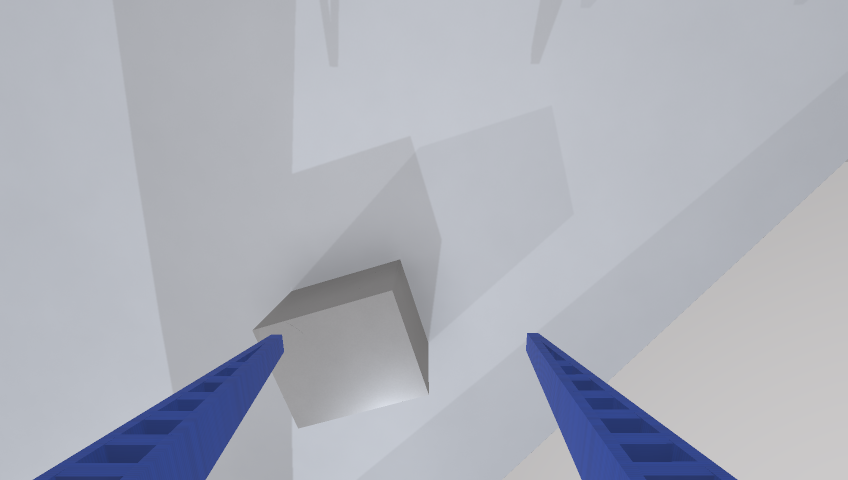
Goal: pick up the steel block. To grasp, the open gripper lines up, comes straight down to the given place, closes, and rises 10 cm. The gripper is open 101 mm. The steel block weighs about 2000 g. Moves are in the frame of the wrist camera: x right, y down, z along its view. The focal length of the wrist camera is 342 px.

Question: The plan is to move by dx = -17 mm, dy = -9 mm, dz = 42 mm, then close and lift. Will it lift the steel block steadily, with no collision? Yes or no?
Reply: No

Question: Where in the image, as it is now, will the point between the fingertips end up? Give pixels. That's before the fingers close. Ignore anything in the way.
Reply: [377, 301]

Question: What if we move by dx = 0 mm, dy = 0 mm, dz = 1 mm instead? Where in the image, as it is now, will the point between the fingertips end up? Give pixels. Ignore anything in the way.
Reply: [404, 341]

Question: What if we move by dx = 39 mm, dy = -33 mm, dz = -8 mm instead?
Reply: [502, 264]

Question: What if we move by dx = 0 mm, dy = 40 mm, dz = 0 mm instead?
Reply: [404, 439]

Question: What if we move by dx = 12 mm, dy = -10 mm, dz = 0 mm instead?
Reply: [434, 318]

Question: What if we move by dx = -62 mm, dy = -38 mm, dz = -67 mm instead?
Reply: [104, 258]

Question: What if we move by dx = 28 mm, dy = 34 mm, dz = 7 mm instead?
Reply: [470, 415]
